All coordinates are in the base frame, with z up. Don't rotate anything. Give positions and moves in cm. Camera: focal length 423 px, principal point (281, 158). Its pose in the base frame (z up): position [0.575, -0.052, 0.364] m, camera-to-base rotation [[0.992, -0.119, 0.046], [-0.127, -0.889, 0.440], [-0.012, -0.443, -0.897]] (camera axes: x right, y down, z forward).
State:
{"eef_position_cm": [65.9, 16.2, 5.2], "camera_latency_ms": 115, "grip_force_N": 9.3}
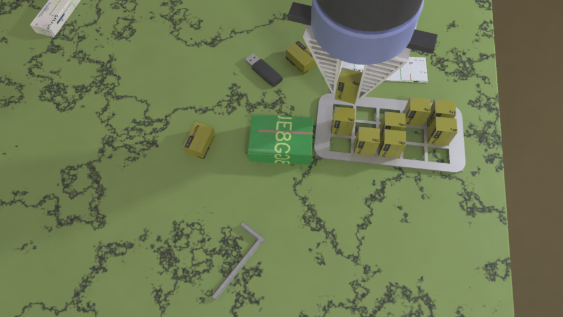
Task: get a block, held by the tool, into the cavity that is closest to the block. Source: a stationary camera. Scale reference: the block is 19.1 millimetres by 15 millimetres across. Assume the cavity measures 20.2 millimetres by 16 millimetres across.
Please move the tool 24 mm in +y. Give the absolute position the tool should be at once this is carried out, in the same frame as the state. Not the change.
[65.9, 18.6, 5.2]
